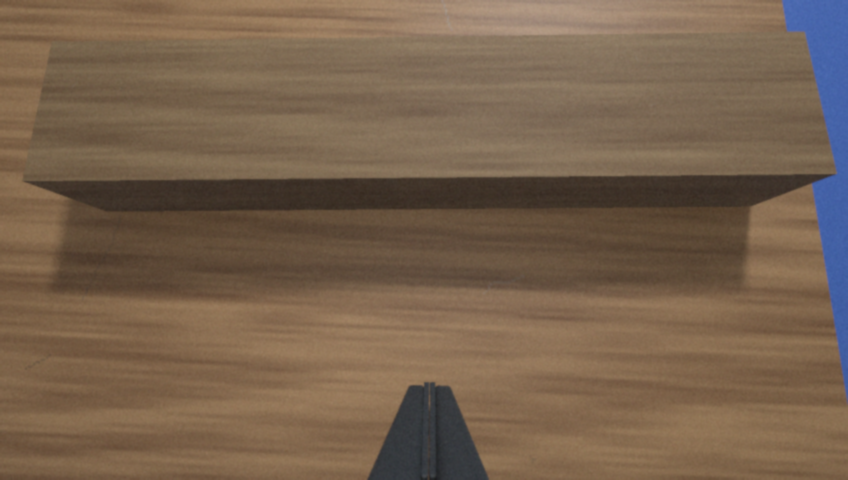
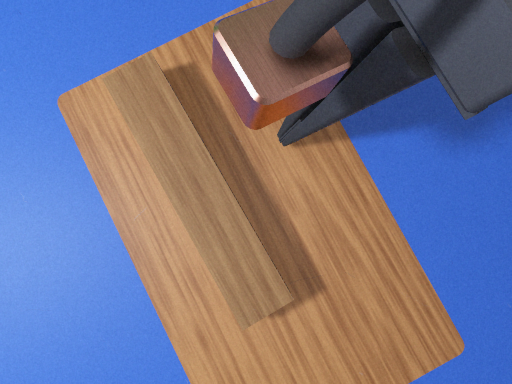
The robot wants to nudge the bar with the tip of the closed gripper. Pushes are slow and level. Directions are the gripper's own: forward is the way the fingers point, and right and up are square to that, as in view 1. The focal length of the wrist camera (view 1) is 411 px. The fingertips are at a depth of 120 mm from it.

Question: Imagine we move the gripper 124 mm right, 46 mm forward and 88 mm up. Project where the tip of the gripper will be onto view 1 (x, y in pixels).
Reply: (803, 94)

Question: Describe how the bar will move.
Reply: It slides, and turns counterclockwise by about 10° (seen from above).

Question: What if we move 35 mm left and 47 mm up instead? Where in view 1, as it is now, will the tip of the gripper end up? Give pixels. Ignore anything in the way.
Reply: (297, 242)

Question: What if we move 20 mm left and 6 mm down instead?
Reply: (362, 415)
